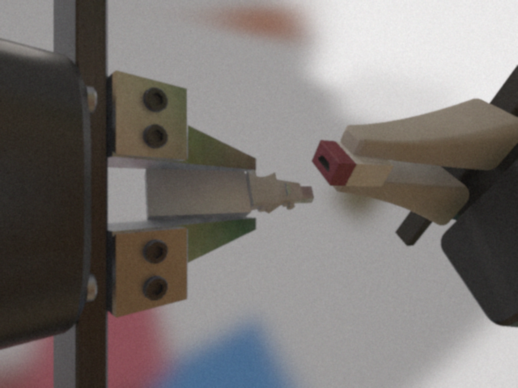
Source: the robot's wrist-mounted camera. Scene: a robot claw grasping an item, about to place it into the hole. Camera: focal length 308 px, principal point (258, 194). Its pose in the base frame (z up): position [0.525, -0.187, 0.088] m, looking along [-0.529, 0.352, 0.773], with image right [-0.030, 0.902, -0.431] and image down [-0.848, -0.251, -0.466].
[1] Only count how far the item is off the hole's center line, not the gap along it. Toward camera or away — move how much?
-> 7.3 mm toward the camera.

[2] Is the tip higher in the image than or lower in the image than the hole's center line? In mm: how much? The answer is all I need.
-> Lower, 11.2 mm

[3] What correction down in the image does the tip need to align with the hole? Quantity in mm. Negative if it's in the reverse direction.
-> -11.2

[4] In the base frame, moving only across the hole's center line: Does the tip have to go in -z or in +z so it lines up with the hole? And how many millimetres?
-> -z, 2.0 mm

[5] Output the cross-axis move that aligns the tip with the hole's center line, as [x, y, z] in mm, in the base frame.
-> [12.9, 2.9, -2.0]

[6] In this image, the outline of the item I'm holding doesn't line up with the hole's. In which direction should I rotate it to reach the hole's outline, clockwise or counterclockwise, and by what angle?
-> Counterclockwise, 30°.

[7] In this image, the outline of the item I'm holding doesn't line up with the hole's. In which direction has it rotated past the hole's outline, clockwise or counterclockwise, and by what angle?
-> Clockwise, 30°.

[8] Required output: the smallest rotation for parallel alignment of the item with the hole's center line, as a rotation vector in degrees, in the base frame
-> [-2, -1, -1]

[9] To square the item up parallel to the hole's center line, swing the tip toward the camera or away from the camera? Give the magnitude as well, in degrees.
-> Toward, 2 deg

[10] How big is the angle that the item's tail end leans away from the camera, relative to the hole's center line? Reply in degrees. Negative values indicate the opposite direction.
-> -2
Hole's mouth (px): (324, 162)
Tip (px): (311, 192)
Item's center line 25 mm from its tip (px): (250, 193)
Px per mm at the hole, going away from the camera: 1.7
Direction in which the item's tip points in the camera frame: [0.90, -0.01, 0.43]

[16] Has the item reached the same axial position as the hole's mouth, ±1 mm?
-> Yes
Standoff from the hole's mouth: 0.2 mm
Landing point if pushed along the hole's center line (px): (311, 192)
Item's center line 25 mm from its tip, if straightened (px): (249, 192)
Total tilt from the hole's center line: 2 deg
